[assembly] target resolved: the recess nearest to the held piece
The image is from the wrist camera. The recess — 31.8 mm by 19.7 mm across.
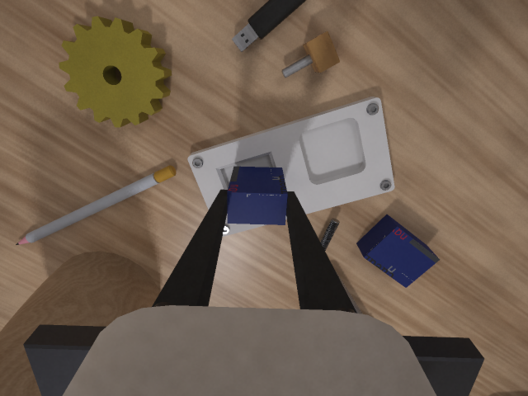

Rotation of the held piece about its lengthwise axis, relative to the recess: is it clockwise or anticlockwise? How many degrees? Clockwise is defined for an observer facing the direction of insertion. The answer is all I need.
Clockwise, 19°
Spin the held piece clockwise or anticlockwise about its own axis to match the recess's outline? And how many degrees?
Anticlockwise, 19°
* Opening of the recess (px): [249, 177]
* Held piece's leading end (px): [257, 180]
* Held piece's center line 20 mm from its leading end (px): [257, 192]
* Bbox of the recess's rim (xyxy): [219, 155, 278, 198]
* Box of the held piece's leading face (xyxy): [233, 166, 282, 193]
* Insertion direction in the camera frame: [0.01, -0.38, 0.92]
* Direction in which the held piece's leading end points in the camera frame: [0.01, -0.38, 0.92]
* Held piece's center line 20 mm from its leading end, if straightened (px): [257, 192]
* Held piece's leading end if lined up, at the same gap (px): [249, 178]
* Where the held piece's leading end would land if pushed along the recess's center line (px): [257, 178]
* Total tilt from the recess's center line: 0°
